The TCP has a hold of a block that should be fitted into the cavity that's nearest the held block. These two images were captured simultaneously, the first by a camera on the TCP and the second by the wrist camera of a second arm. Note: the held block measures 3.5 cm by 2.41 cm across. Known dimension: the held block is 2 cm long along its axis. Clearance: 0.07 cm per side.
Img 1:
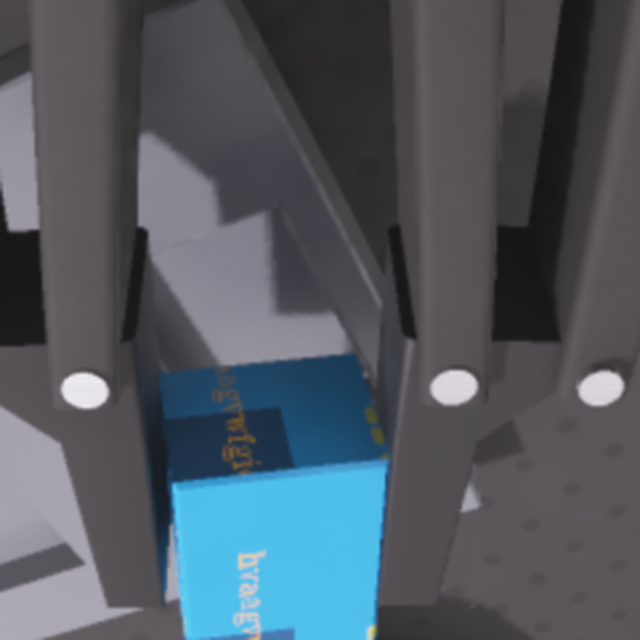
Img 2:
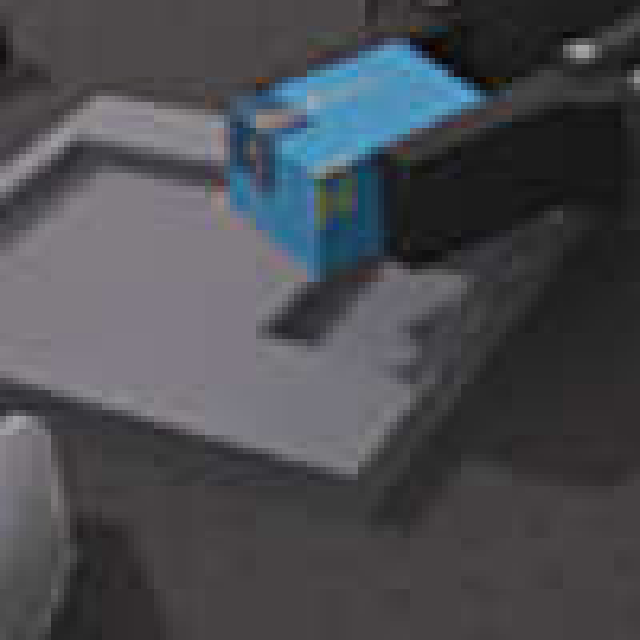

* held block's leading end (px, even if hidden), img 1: (259, 465)
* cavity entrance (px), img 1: (247, 345)
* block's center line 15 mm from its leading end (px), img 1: (276, 549)
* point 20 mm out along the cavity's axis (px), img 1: (245, 446)
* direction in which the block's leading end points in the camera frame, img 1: [-0.16, -0.72, 0.68]
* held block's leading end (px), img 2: (357, 205)
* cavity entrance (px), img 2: (381, 290)
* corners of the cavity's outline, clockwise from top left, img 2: (365, 226), (491, 250), (399, 362), (265, 331)
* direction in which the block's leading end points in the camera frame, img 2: [0.01, 0.84, 0.55]
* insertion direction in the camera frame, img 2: [0.12, 0.88, 0.45]
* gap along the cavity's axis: 19.4 mm
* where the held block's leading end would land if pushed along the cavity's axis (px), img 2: (368, 303)
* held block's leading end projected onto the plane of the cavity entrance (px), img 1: (259, 367)
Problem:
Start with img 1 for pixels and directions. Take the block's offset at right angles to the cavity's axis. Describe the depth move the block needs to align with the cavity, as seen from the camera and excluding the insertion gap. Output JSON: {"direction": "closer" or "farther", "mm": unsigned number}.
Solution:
{"direction": "closer", "mm": 4.0}
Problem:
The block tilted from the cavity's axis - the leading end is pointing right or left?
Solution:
left
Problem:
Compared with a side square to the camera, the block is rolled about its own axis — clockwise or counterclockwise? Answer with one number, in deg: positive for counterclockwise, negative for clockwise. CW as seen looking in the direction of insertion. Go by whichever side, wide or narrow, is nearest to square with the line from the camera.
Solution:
-8
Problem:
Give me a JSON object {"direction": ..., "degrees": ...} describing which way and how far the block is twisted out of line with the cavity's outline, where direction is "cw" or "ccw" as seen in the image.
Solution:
{"direction": "cw", "degrees": 25}
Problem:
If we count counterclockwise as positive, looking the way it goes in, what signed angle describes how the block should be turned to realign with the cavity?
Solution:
25°
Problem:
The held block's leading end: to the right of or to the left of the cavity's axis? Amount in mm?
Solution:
right, 1.7 mm
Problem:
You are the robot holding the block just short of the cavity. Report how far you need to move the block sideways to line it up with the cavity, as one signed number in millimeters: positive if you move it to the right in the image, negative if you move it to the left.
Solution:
-1.7 mm
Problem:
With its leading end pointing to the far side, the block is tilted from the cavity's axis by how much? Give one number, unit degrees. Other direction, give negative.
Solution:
+2
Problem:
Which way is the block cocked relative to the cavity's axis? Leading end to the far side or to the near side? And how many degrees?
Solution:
far side, 2 degrees
